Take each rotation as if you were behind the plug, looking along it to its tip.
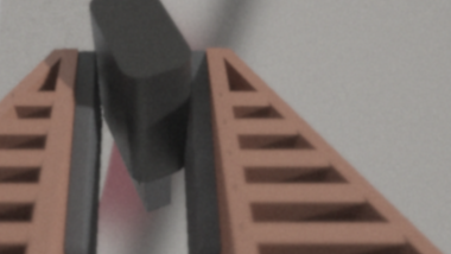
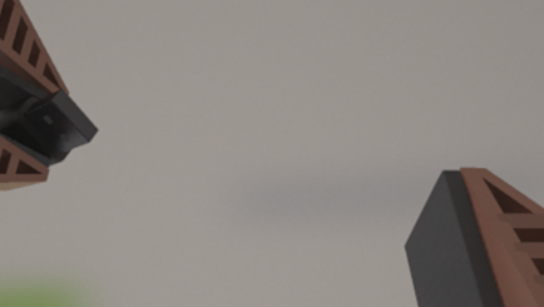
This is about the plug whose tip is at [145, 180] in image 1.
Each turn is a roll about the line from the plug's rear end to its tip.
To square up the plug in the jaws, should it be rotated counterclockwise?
no
